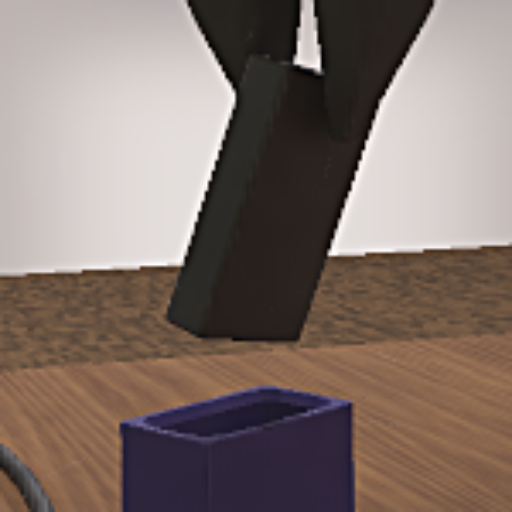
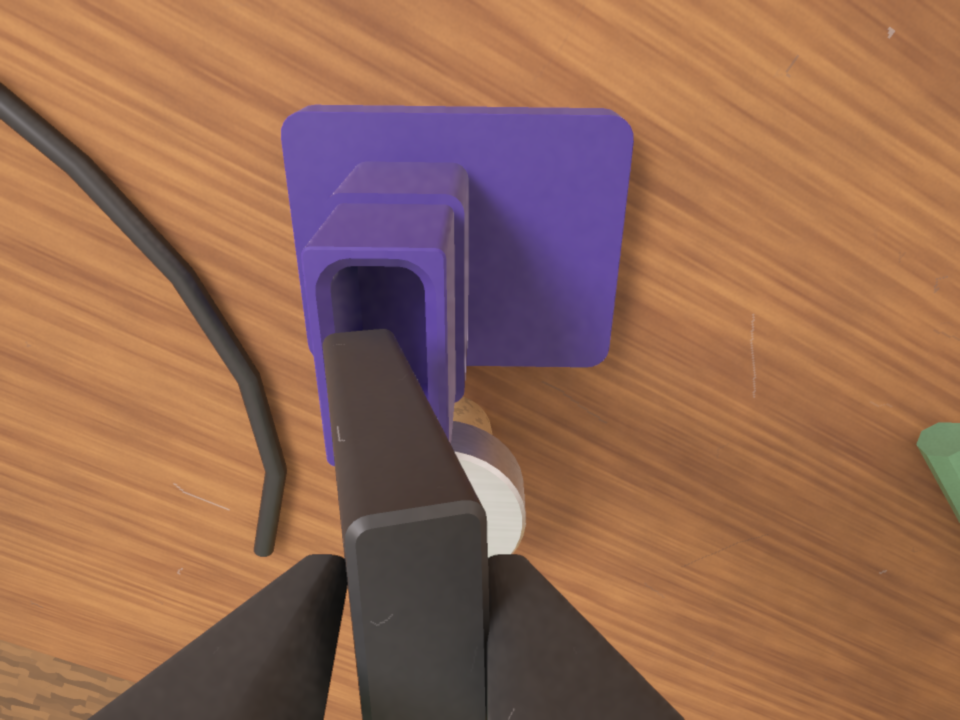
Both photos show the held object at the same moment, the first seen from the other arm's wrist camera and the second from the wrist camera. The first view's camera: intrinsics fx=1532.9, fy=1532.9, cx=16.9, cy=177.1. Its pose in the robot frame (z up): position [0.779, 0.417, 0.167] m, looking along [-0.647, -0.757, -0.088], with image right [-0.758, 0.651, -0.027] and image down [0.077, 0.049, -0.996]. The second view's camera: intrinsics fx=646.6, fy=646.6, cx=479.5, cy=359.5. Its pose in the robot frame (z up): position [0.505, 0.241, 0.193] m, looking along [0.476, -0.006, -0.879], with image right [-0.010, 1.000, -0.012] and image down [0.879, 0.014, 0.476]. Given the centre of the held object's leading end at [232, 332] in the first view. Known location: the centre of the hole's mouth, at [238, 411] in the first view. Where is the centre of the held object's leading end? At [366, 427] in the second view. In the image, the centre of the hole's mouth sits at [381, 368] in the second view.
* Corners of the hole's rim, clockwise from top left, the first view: [144, 421], [268, 389], [330, 401], [205, 436]
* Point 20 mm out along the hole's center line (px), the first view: [237, 308]
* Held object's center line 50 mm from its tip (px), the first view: [316, 82]
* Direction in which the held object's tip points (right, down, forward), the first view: [-0.29, 0.94, 0.16]
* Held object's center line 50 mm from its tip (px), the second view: [423, 666]
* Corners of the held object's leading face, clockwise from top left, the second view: [326, 337], [389, 331], [401, 507], [344, 516]
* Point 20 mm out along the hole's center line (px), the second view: [360, 435]
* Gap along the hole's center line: 16 mm
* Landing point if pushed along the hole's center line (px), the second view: [381, 375]
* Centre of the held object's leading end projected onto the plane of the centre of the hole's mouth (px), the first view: [233, 412]
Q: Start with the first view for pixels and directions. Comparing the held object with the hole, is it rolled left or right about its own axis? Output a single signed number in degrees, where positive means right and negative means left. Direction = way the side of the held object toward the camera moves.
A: 0.6
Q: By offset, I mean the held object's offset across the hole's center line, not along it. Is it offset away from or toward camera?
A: Toward
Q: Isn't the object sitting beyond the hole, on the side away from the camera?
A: No
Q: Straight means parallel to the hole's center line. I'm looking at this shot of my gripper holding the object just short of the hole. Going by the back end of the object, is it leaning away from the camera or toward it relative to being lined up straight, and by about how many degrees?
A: Toward the camera, 2.2°
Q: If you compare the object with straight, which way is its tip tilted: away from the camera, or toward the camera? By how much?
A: Away from the camera, 2.2 degrees
